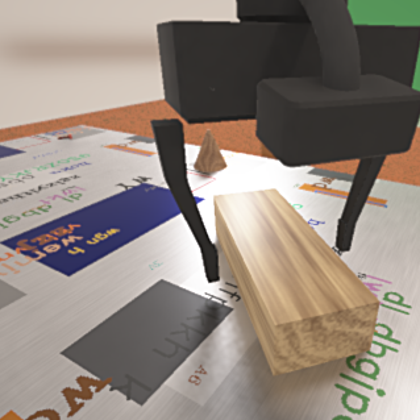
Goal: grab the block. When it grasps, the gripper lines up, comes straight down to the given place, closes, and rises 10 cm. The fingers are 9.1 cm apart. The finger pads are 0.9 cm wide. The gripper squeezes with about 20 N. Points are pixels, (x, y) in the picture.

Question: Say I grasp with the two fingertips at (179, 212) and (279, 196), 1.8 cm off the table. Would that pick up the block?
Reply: No
